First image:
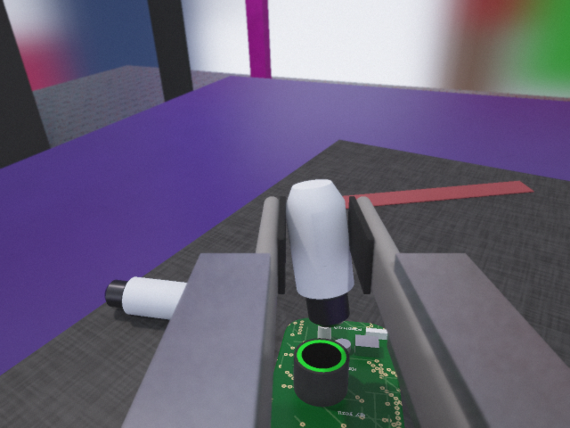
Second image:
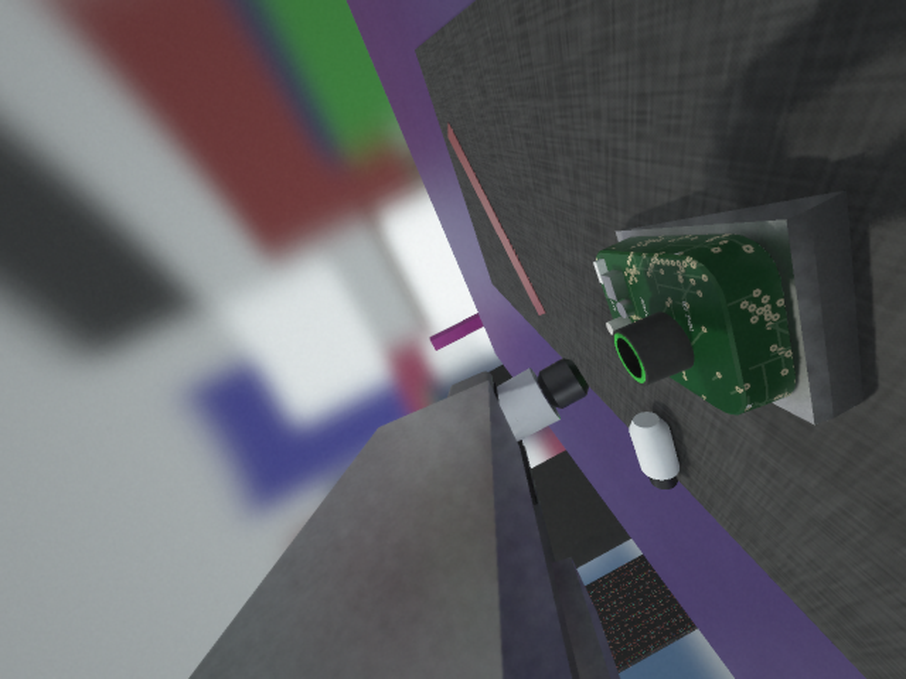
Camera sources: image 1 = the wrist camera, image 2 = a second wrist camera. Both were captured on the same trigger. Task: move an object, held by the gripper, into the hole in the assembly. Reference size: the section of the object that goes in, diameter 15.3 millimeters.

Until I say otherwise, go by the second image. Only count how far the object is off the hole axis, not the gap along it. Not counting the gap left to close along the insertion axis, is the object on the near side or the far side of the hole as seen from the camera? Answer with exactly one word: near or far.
near
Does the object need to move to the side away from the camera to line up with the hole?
Yes
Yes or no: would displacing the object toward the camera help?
No
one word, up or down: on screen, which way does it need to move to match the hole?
down
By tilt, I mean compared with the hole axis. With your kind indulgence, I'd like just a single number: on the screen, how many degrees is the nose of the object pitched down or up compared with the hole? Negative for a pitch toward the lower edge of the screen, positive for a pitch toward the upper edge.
+6°
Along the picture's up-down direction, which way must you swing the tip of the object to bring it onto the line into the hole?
Downward
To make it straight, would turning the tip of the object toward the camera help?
No
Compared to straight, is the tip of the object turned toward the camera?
Yes
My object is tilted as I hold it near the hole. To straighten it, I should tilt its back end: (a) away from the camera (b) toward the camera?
b
